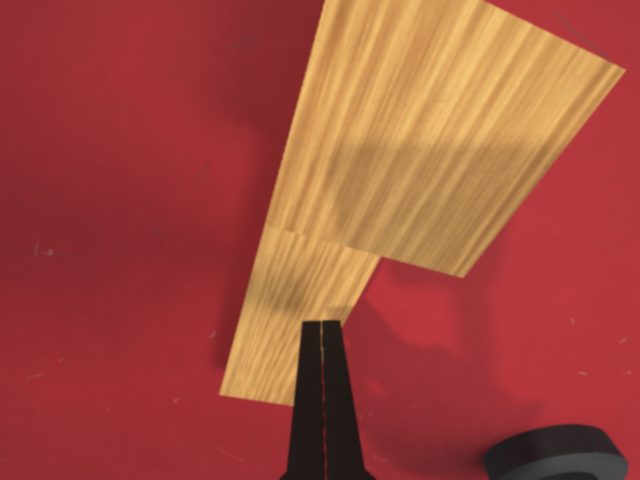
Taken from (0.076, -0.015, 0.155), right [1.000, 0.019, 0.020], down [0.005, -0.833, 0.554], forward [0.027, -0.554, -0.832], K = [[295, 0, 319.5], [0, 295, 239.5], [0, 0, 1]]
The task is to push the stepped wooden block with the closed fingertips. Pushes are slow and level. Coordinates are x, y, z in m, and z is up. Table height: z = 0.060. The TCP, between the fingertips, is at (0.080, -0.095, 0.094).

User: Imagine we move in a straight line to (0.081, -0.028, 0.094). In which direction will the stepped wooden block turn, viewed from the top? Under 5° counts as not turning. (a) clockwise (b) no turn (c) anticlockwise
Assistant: b
